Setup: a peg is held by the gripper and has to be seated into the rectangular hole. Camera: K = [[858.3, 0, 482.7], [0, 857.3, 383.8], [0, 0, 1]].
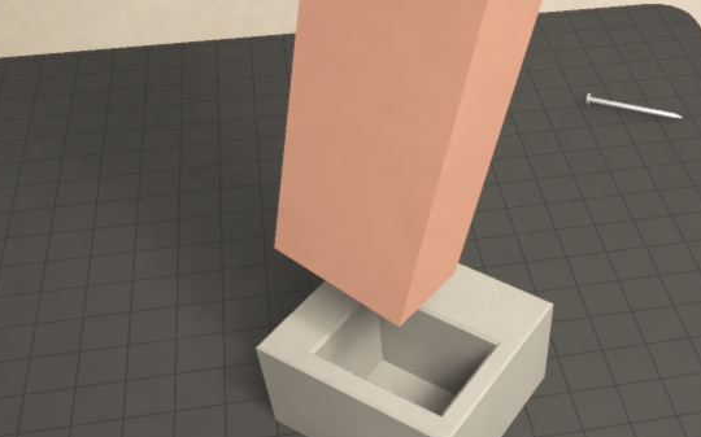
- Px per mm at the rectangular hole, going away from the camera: 2.8
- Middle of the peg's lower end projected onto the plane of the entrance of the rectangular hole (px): (374, 327)
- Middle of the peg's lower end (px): (366, 260)
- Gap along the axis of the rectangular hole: 24.4 mm
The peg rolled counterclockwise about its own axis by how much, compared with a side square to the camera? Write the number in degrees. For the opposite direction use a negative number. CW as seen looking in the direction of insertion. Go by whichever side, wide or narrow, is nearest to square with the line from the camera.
-27
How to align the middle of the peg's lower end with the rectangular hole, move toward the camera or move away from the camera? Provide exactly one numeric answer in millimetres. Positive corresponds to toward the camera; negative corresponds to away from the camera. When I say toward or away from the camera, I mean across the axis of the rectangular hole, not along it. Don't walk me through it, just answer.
8.1
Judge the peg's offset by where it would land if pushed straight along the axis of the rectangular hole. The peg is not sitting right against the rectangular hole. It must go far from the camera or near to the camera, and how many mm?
Near to the camera, by 8.1 mm.
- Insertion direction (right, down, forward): [-0.02, 0.63, 0.78]
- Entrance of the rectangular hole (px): (405, 346)
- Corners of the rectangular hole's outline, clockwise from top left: (375, 287), (496, 342), (440, 413), (314, 350)
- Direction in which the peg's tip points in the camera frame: [-0.25, 0.62, 0.74]
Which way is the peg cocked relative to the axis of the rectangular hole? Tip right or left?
Left
